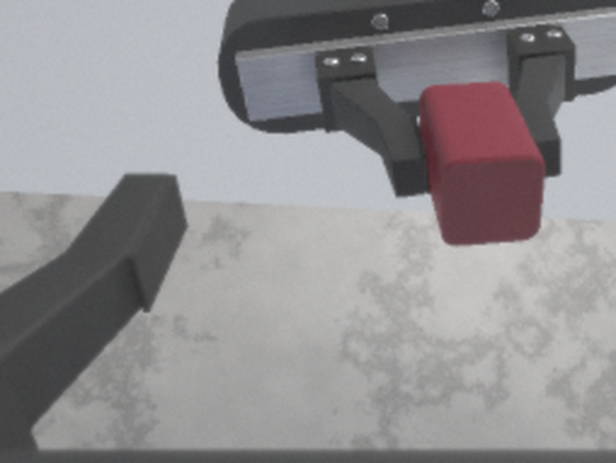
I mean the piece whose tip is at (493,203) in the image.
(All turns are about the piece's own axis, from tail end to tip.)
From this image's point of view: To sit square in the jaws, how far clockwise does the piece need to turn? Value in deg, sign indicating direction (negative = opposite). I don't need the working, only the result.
-4
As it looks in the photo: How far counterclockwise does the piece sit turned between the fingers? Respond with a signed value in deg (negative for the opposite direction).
-4
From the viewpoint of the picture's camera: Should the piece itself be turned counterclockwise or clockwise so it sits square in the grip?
counterclockwise
